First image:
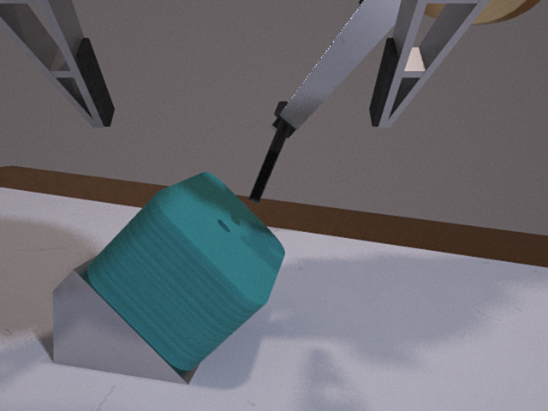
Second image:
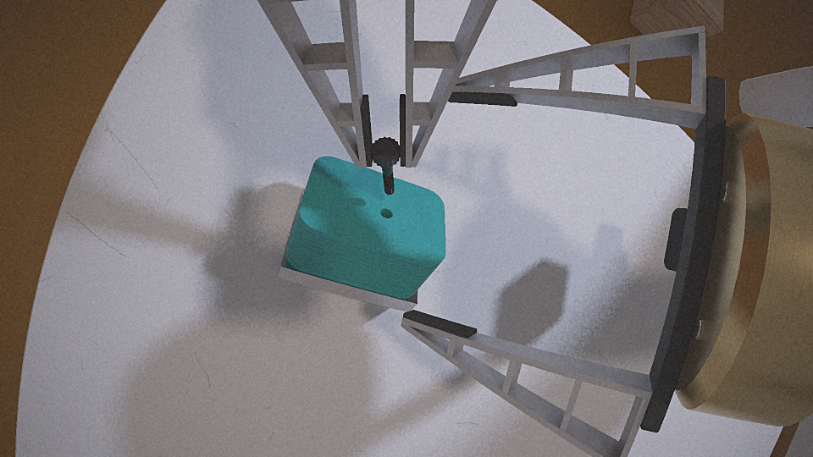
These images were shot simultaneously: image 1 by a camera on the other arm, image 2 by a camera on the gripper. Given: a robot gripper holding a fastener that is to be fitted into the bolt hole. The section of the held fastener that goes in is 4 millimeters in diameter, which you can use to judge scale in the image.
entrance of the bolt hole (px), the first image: [224, 225]
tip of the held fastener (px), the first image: [253, 200]
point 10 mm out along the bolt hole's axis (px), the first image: [246, 204]
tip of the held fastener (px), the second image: [389, 190]
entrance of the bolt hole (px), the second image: [386, 212]
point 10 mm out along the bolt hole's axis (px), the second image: [395, 197]
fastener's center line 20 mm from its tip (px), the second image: [387, 167]
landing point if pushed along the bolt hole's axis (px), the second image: [379, 209]
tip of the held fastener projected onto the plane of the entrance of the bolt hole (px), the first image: [228, 225]
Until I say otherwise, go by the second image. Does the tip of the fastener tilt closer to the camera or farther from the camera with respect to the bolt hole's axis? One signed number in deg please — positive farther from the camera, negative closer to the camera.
+29
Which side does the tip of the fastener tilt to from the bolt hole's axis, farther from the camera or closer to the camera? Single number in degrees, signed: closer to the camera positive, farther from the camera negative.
-29
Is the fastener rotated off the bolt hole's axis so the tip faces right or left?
right
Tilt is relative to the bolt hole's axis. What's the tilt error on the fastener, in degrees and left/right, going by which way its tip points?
13° right
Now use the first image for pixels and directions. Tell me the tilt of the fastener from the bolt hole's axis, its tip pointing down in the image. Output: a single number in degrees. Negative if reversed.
+23
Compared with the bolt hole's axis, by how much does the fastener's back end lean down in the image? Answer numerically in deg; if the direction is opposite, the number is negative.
-23
